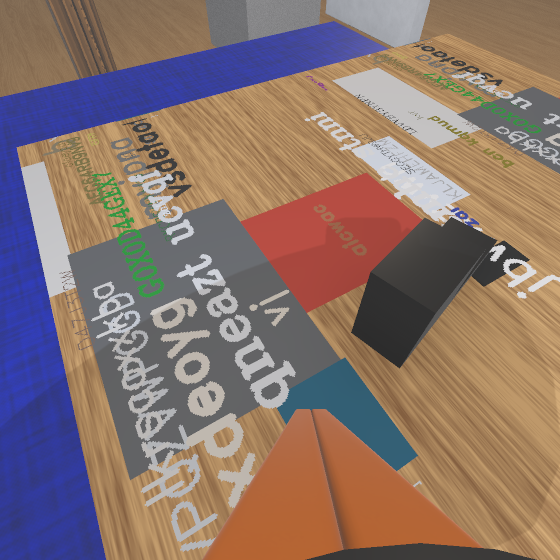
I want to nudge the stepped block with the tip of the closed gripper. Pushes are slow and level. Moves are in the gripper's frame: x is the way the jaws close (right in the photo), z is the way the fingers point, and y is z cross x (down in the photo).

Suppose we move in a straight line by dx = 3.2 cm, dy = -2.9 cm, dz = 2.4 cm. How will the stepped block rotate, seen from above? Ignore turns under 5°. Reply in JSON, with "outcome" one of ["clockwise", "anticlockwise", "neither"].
{"outcome": "neither"}

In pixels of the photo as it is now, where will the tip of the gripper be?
[384, 319]

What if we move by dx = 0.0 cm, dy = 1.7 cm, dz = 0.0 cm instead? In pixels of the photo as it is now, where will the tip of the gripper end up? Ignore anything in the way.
[310, 465]

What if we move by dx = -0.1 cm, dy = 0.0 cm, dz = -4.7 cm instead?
[323, 515]

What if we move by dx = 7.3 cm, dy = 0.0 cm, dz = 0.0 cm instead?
[526, 416]
